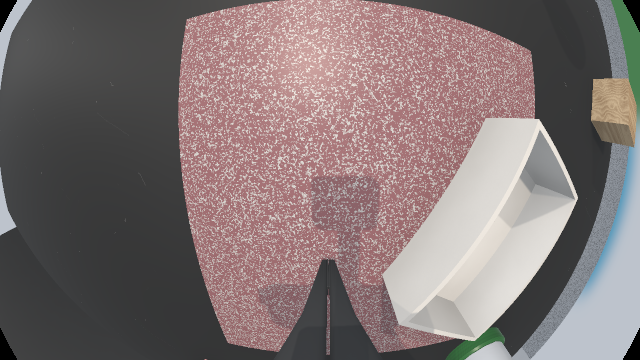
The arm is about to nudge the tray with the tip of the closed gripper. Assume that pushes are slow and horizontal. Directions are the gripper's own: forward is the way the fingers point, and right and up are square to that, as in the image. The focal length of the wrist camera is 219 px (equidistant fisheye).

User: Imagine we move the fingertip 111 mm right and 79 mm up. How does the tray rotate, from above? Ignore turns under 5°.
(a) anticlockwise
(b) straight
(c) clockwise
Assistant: c
